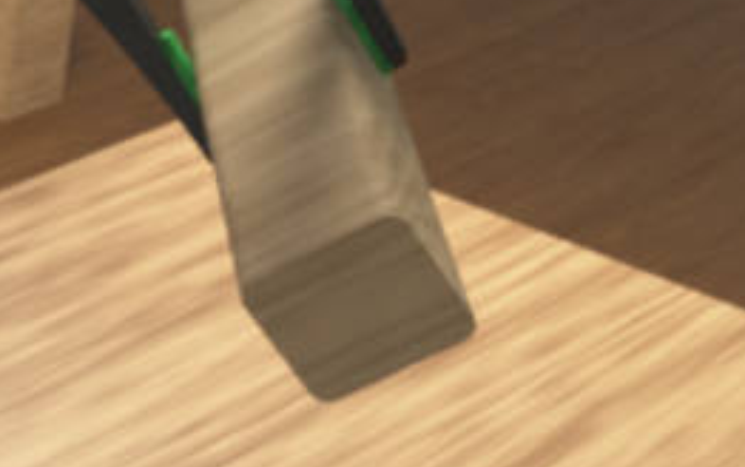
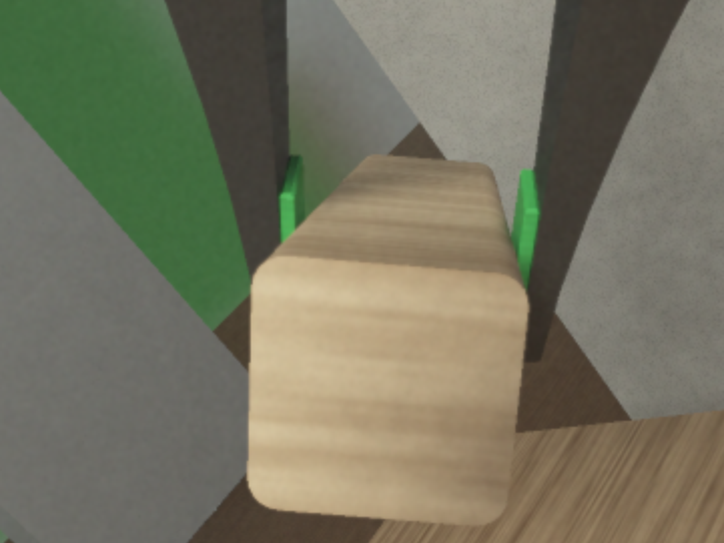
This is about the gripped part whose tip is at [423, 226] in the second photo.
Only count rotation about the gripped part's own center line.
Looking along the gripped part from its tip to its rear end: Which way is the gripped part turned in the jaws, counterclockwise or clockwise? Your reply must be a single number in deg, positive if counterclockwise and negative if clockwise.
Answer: 1
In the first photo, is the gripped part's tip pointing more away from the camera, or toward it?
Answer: toward
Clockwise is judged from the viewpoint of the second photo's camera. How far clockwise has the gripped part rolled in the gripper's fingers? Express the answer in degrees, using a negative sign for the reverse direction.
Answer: 1
